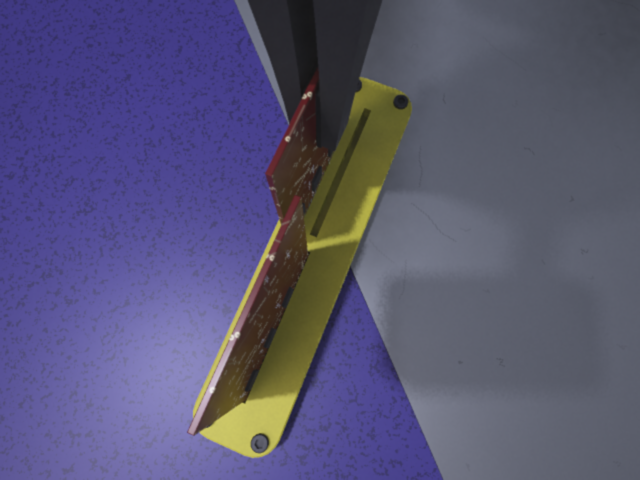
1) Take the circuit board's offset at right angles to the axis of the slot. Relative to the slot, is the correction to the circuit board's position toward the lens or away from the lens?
Away from the lens
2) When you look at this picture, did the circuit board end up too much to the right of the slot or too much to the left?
left
